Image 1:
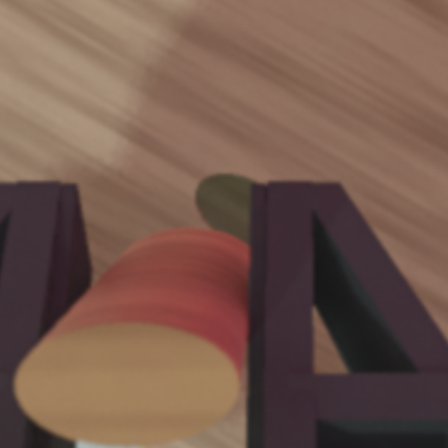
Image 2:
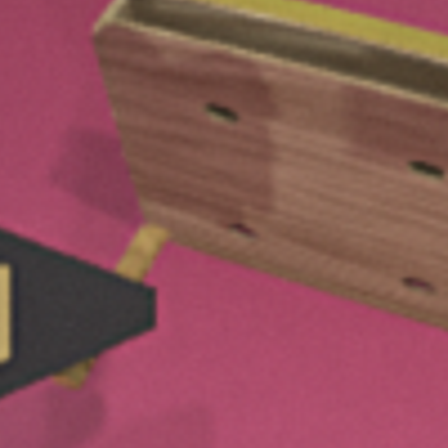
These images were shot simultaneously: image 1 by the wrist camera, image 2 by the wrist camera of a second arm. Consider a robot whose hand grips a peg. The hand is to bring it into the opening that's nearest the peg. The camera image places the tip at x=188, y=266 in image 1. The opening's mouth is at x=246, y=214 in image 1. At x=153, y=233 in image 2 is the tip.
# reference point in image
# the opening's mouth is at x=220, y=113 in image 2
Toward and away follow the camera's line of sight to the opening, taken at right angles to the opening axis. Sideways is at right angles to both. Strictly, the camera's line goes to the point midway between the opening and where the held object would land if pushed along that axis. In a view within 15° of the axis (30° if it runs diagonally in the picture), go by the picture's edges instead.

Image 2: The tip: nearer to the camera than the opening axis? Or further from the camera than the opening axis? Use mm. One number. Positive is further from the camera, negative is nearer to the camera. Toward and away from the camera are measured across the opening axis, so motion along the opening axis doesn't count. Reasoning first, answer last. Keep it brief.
Tip at x=153, y=233, opening at x=220, y=113
Gap along the axis ≈ 41.6 mm
Pushed straight in, it lands at x=228, y=112
Its miss has a component of 5.5 px nearer to the camera
Scale that way ≈ 2.21 px/mm
Offset = 5.5 / 2.21 = 2.5 mm
So: -2.5
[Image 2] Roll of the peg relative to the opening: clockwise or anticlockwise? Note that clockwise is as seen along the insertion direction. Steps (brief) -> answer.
Across its tip, its midline runs from x=147, y=226 to x=160, y=240
Matched to the opening, that would run from x=151, y=226 to x=155, y=239
So it's rolled about 30° anticlockwise
So: Anticlockwise
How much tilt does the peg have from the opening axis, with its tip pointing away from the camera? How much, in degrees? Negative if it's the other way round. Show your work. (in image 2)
If it were straight, the peg would be seen about 63° from end-on
It's seen about 63° from end-on
Its rear end leans 63 - 63 = 0°
So: 0
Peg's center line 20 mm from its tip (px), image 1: x=167, y=307
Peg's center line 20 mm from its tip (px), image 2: x=114, y=299
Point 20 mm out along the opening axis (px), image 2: x=186, y=168
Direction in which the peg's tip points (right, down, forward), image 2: [0.36, -0.75, 0.55]
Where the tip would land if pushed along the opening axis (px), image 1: x=215, y=214
